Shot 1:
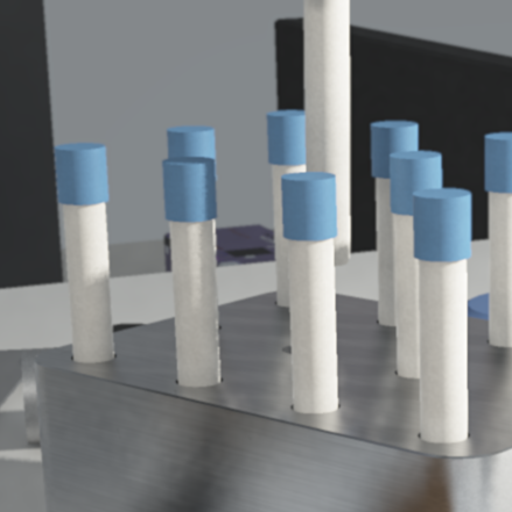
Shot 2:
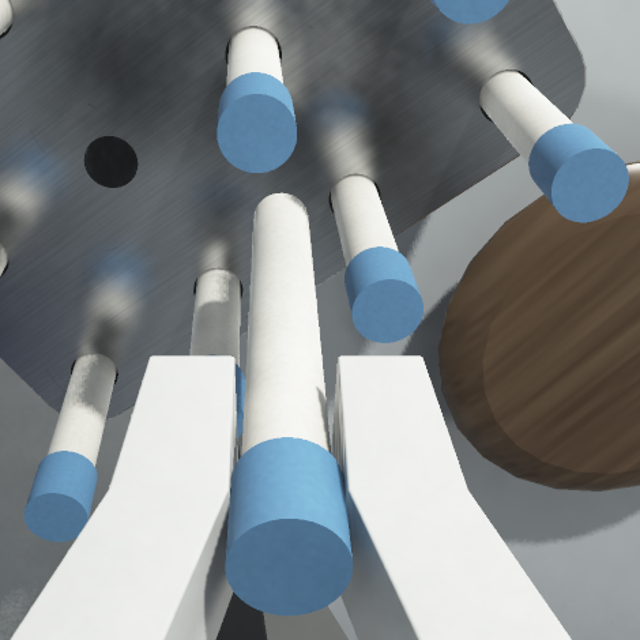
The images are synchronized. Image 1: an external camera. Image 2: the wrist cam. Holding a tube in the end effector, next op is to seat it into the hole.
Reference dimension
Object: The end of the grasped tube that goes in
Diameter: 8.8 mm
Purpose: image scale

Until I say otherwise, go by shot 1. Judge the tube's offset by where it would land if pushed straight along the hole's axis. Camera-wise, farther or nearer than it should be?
Nearer
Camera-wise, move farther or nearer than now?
Farther
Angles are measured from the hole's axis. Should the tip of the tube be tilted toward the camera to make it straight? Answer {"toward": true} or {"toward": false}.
{"toward": false}
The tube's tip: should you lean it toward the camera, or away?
away
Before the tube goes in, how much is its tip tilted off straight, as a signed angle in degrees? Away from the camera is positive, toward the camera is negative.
-2°
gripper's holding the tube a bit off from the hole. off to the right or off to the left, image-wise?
to the right
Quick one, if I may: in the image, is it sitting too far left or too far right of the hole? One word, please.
right
